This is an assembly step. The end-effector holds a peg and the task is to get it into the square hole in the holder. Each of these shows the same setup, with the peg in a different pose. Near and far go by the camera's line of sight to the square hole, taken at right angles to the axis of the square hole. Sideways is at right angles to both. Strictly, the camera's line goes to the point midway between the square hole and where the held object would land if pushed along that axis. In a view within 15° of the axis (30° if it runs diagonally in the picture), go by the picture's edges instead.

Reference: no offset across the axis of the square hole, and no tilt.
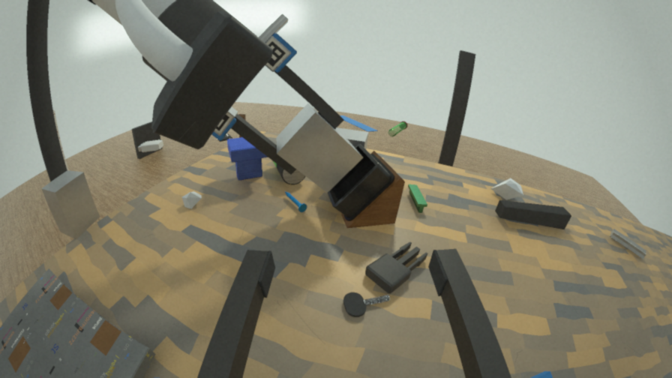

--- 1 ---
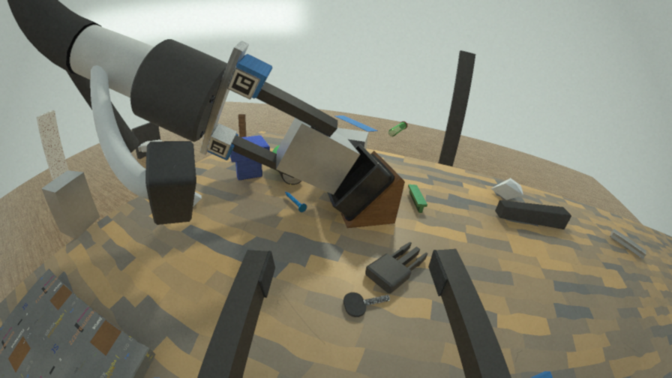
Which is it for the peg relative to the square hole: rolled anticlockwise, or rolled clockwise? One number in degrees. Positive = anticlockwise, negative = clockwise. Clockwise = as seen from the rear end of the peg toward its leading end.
0

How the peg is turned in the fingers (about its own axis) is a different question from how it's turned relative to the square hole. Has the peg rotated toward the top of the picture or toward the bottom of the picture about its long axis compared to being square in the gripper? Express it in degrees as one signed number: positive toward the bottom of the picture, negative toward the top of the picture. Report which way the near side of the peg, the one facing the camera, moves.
-28

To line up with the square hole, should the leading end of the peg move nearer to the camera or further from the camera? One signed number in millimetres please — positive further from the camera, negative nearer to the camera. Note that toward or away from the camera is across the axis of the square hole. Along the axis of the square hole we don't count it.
-3

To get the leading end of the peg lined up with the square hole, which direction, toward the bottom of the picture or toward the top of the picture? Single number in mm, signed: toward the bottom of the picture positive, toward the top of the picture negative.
1

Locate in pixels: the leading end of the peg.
[340, 165]

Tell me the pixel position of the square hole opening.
[347, 172]

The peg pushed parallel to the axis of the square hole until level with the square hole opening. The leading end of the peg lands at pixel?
[346, 170]

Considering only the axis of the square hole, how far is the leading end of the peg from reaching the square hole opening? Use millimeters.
7 mm

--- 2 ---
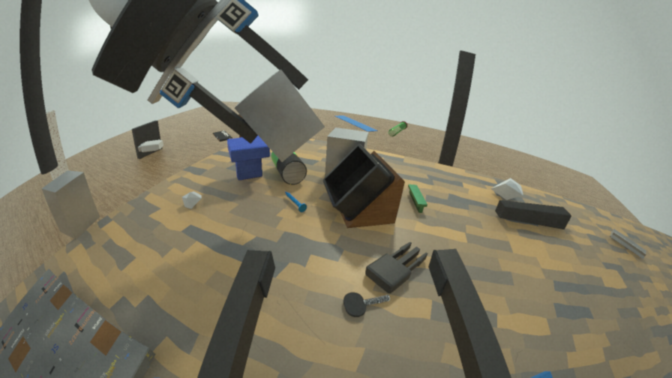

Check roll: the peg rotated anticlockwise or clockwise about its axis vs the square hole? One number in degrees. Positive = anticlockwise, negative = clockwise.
7

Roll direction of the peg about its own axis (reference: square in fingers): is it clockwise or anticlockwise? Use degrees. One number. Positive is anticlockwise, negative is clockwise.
7

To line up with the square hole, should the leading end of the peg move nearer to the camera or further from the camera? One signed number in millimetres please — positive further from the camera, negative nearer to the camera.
-2

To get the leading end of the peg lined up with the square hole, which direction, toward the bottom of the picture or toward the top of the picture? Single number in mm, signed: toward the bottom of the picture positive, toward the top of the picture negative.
-4

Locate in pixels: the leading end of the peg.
[298, 138]

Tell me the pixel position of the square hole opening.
[347, 172]

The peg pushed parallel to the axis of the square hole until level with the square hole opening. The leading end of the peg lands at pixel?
[343, 176]

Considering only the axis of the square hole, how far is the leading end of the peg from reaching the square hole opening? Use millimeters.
48 mm

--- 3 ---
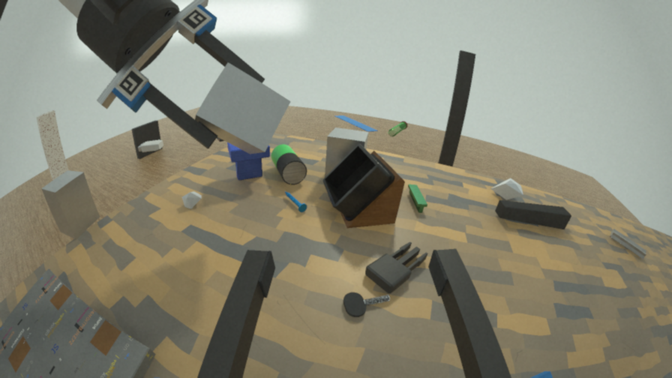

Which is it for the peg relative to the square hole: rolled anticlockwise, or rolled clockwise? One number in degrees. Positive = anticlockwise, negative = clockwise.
30

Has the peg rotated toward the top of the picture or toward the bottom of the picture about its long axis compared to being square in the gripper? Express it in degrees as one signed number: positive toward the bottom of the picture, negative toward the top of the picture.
0

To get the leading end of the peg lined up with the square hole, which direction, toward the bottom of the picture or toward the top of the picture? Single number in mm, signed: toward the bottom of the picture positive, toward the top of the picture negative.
-13

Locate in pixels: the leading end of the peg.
[268, 129]

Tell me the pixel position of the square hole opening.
[347, 172]

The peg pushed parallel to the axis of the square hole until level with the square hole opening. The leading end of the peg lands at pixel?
[338, 185]

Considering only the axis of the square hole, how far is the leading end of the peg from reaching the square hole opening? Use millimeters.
70 mm

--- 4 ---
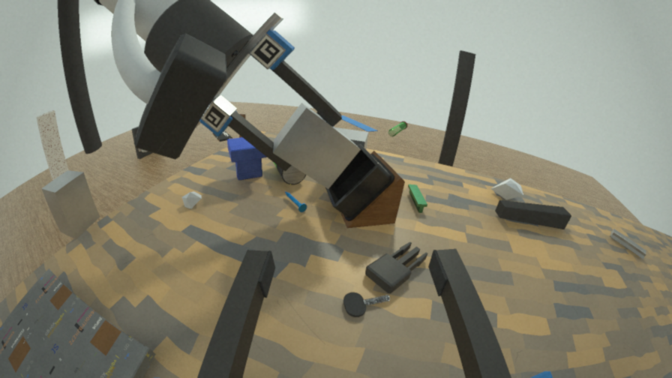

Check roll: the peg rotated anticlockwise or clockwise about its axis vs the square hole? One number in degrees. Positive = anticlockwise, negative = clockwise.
2

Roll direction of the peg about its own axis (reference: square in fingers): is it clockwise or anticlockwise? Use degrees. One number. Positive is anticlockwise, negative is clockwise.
14

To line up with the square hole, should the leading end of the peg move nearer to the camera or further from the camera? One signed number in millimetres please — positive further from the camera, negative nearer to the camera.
1

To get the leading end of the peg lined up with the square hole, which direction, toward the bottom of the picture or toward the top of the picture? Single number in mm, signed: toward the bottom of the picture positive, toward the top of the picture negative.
2

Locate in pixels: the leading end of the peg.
[338, 161]

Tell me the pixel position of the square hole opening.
[347, 172]

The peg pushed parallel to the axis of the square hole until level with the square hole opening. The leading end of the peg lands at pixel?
[349, 171]

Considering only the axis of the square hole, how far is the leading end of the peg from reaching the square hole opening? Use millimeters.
13 mm

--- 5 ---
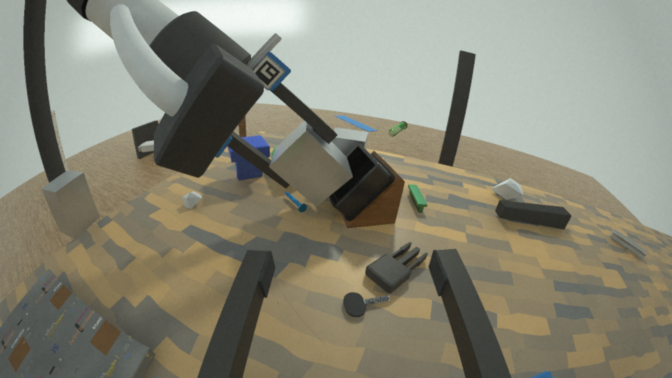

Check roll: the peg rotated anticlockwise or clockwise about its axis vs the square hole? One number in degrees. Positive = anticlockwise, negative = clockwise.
-7

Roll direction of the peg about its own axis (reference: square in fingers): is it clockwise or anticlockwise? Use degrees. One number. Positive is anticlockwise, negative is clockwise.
-6

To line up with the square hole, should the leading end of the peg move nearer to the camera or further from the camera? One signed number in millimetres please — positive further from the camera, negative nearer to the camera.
-3

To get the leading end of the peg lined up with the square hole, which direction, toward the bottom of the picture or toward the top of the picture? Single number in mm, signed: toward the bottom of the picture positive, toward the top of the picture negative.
-13

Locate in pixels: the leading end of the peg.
[332, 180]

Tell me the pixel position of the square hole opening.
[347, 172]

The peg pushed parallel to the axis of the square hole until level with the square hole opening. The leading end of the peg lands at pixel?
[335, 183]

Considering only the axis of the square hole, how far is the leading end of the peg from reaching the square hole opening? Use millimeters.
5 mm
